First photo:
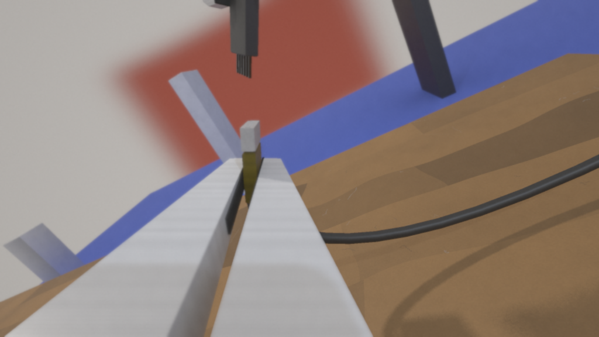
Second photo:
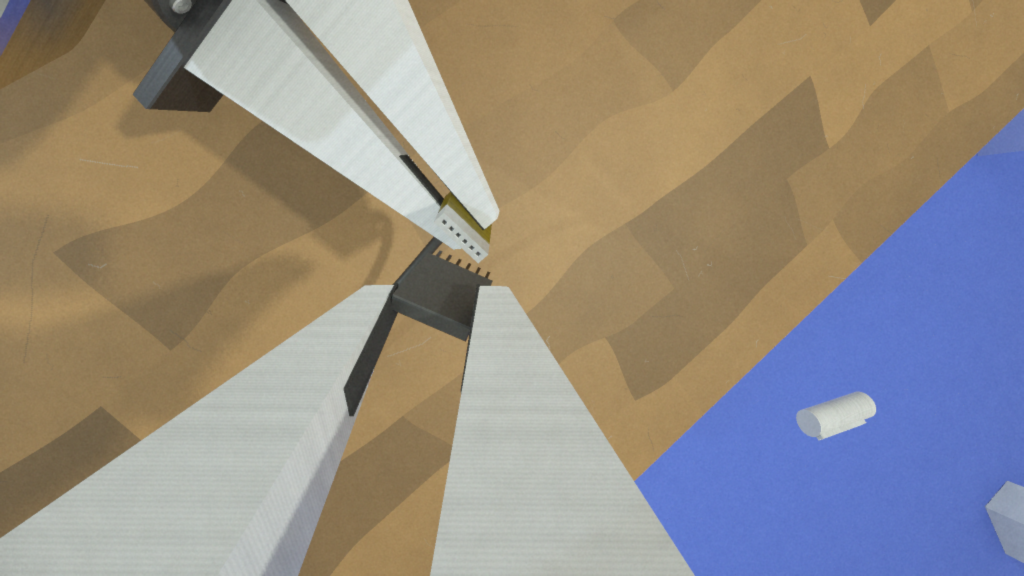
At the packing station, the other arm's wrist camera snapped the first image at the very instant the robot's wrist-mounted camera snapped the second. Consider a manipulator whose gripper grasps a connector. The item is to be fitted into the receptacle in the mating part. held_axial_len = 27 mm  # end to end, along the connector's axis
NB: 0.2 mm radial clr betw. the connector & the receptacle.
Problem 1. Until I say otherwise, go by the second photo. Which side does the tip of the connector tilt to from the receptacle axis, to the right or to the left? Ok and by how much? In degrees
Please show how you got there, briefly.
Tip at (464, 262)
20 mm back along its center line: (440, 300)
If it were straight, that would be at (455, 304)
The difference has a component of 15.0 px to the left
At about 4.91 px/mm, that's 15.0 / 4.91 = 3.1 mm
Its rear end leans asin(3.1 / 20) = 9° that way, so its tip points to the right
So: right, 9 degrees
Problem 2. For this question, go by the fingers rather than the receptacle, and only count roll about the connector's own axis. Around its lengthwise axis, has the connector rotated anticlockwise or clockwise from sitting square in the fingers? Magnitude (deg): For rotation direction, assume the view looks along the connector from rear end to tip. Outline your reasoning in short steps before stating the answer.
Across its tip, its midline runs from (439, 251) to (490, 273)
Square in the fingers, that would run from (438, 260) to (491, 264)
So it's rolled about 22° clockwise
So: clockwise, 22 degrees
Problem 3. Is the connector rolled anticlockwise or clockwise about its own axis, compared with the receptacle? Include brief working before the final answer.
Across its tip, its midline runs from (439, 251) to (490, 273)
Matched to the receptacle, that would run from (445, 242) to (483, 281)
So it's rolled about 25° anticlockwise
So: anticlockwise
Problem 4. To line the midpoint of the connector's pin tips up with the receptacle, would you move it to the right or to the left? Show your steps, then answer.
Tip at (464, 262), receptacle at (461, 238)
Gap along the axis ≈ 14.5 mm
Pushed straight in, it lands at (469, 239)
Its miss has a component of 8.4 px to the right
Scale that way ≈ 3.71 px/mm
Offset = 8.4 / 3.71 = 2.3 mm
So: left
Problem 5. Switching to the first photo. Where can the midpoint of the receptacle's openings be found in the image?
(250, 124)
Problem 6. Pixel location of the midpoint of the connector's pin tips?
(243, 75)
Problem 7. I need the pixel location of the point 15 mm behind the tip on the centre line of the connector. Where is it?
(243, 19)
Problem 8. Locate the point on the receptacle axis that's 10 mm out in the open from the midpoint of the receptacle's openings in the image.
(248, 90)
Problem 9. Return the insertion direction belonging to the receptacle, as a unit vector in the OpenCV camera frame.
[0.01, 0.95, 0.30]
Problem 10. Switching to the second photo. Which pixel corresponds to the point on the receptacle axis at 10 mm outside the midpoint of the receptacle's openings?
(457, 253)
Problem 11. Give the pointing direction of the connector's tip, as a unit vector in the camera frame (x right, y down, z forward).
[0.15, -0.44, 0.88]
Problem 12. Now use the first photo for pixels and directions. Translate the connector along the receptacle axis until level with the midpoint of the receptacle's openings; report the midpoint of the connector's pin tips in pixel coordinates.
(246, 123)
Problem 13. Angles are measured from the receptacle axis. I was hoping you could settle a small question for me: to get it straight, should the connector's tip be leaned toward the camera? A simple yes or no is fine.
Yes
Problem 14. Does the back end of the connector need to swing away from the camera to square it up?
Yes
